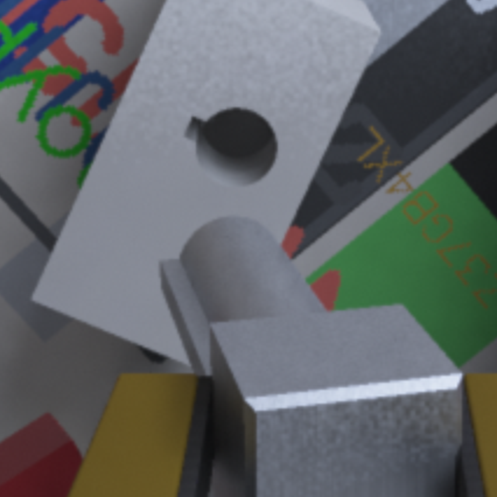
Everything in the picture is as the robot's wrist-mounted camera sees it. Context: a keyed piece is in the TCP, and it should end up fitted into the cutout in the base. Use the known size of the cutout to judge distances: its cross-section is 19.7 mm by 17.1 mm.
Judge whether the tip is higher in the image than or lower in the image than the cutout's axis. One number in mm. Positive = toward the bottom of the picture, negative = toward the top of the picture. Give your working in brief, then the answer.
Tip at [229, 265], cutout at [236, 147]
Gap along the axis ≈ 74.0 mm
Pushed straight in, it lands at [236, 147]
Its miss has a component of 0.0 px toward the top of the picture
Scale that way ≈ 4.65 px/mm
Offset = 0.0 / 4.65 = 0.0 mm
Final answer: 0.0
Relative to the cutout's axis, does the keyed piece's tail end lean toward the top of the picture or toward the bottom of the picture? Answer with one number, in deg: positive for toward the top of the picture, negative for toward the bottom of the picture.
0
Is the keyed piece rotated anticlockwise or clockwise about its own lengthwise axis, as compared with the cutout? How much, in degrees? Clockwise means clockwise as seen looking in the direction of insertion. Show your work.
Across its tip, its midline runs from [173, 270] to [285, 261]
Matched to the cutout, that would run from [178, 246] to [280, 284]
So it's rolled about 25° anticlockwise
Final answer: anticlockwise, 25°
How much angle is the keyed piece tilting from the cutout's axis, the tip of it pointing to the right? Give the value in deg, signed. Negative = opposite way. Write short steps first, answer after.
Tip at [229, 265]
50 mm back along its center line: [305, 401]
If it were straight, that would be at [221, 408]
The difference has a component of 83.8 px to the right
At about 8.49 px/mm, that's 83.8 / 8.49 = 9.9 mm
Its tail end leans asin(9.9 / 50) = 11° that way, so its tip points to the left
Final answer: -11
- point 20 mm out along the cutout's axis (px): [235, 173]
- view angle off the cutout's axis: 14°
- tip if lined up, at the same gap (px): [230, 265]
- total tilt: 11°
